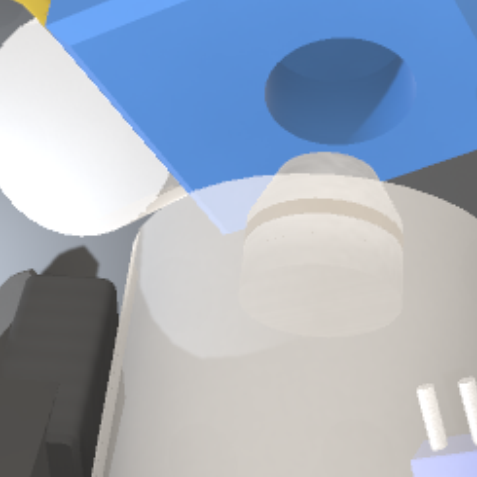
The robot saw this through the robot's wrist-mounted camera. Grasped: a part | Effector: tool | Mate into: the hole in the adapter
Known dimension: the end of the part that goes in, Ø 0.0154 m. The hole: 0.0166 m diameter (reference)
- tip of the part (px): (327, 178)
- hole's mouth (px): (340, 93)
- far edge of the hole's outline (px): (342, 144)
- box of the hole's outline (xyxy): [264, 37, 416, 144]
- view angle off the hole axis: 46 degrees
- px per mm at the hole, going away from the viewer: 6.5
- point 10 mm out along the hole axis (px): (344, 163)
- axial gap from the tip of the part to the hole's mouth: 12 mm
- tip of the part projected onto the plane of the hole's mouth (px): (324, 93)
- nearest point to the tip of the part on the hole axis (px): (345, 179)
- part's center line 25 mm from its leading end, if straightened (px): (336, 409)

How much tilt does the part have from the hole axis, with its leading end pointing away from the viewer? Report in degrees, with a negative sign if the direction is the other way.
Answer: -10

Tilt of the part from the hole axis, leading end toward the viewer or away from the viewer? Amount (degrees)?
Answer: toward, 10 degrees

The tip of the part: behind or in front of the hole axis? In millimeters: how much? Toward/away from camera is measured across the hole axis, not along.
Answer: 0 mm

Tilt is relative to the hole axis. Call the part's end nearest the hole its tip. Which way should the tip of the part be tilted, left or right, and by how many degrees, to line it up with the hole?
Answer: Left, 5 degrees

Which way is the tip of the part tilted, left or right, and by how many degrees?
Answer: Right, 5 degrees
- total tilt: 11 degrees
